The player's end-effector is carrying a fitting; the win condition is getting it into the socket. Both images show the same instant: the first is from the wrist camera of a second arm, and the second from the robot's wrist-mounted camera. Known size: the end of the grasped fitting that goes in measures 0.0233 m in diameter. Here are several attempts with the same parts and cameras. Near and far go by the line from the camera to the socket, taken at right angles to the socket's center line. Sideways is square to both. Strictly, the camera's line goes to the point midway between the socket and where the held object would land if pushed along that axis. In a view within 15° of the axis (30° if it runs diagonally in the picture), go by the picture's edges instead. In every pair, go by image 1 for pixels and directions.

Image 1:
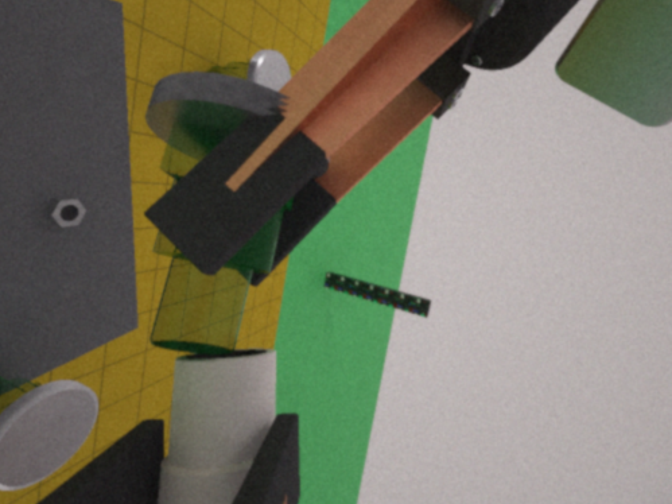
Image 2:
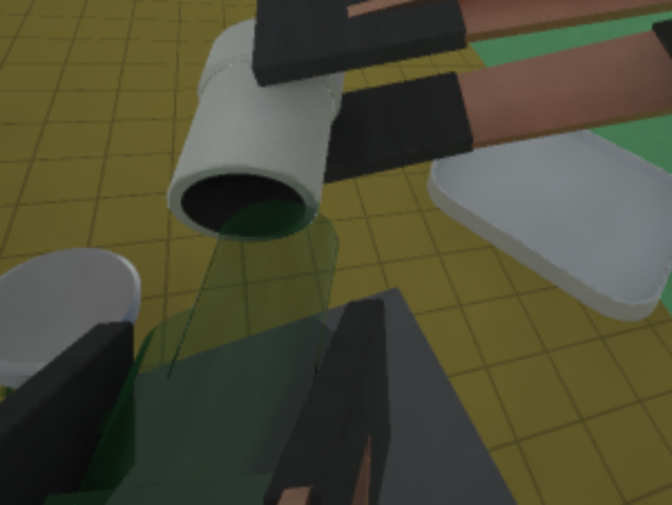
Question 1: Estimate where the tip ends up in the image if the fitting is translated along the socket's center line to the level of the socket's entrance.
(192, 357)

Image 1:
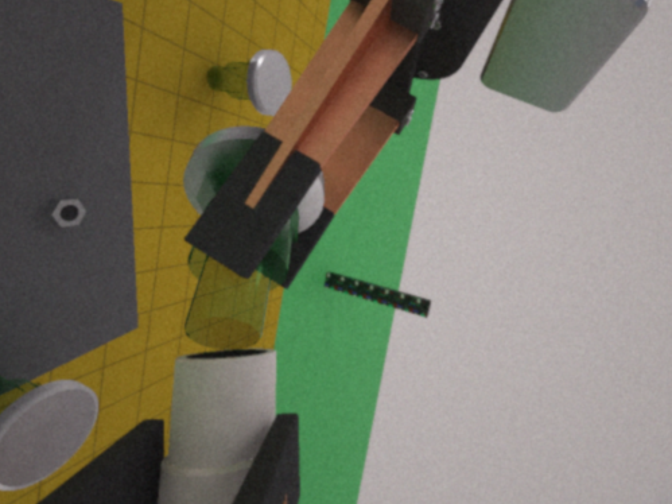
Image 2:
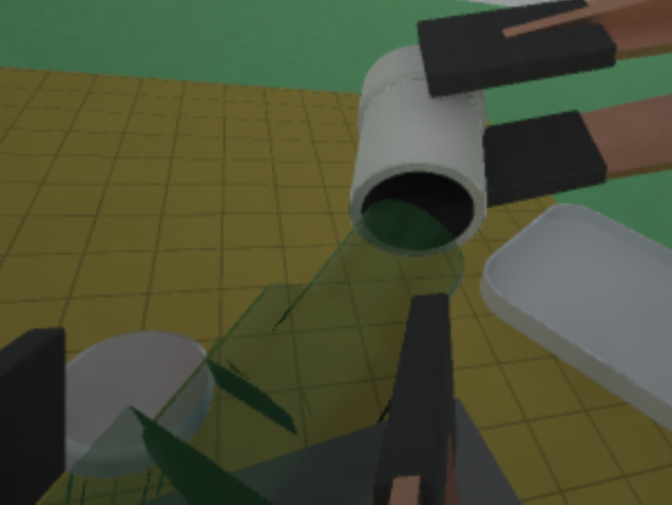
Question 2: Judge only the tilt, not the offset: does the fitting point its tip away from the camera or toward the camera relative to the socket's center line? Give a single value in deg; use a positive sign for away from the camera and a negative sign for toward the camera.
-28
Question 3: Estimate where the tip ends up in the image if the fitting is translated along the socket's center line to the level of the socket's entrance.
(222, 353)

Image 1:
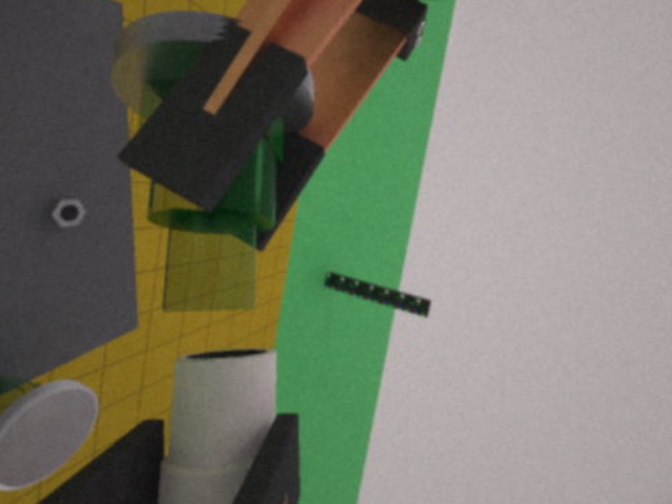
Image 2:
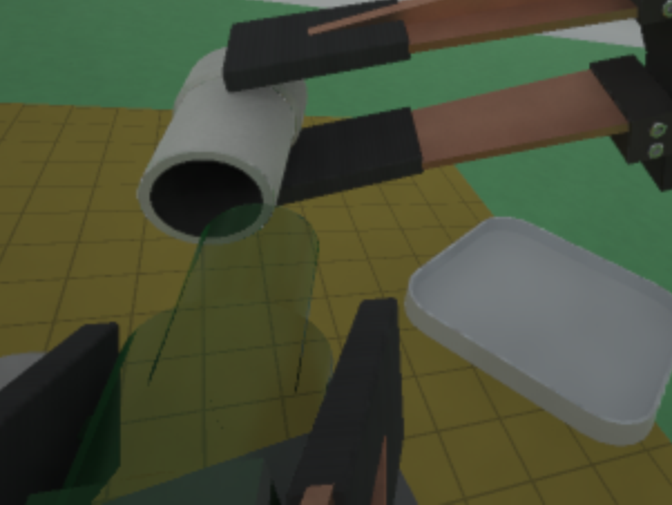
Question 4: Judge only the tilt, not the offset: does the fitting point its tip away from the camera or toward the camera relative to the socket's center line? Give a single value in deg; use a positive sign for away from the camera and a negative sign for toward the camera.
0
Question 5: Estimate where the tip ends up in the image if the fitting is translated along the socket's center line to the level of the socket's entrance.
(206, 360)
